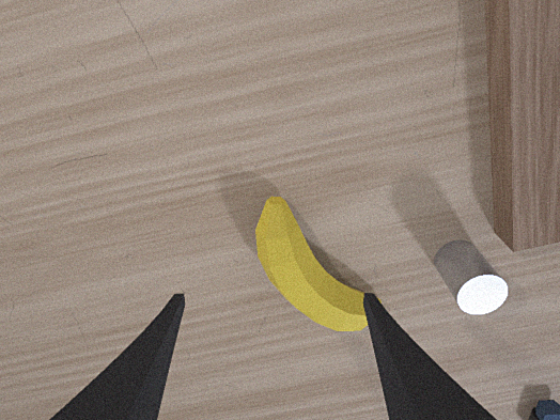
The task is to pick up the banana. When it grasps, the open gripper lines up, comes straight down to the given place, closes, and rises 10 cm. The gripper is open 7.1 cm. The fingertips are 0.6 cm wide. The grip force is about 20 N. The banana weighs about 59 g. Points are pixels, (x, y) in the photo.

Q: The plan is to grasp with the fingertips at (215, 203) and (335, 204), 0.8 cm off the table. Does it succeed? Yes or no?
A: No
